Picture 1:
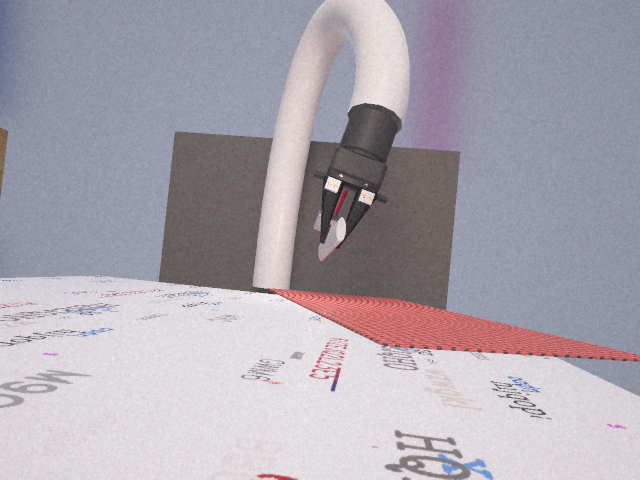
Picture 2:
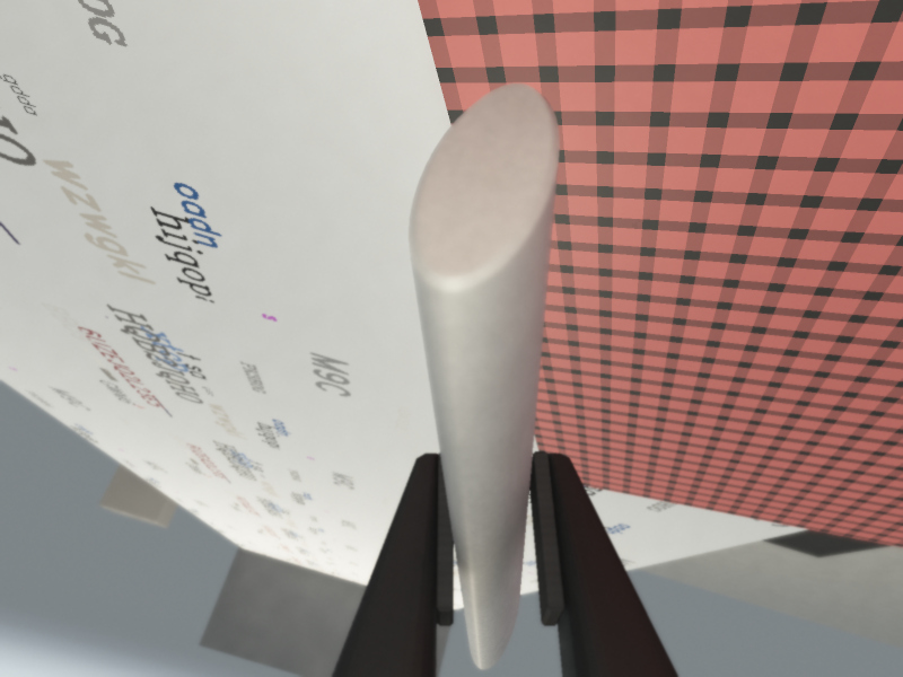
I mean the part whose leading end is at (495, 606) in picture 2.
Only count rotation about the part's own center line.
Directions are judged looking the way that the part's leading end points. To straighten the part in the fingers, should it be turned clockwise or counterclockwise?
counterclockwise
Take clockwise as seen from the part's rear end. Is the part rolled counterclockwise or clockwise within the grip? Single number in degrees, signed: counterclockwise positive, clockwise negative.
-15
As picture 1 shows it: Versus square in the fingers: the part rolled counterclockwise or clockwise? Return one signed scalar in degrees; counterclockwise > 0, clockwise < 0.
15
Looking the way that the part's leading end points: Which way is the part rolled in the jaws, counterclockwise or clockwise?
clockwise
